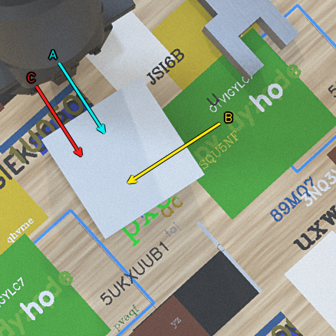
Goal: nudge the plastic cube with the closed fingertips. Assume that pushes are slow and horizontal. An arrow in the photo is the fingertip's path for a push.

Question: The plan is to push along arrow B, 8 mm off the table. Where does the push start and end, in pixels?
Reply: From (219, 123) to (128, 182)

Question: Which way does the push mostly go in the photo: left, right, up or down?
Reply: left

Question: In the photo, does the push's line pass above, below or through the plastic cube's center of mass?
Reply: Below it

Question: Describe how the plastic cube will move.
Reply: It slides, and turns clockwise by about 25° (seen from above).
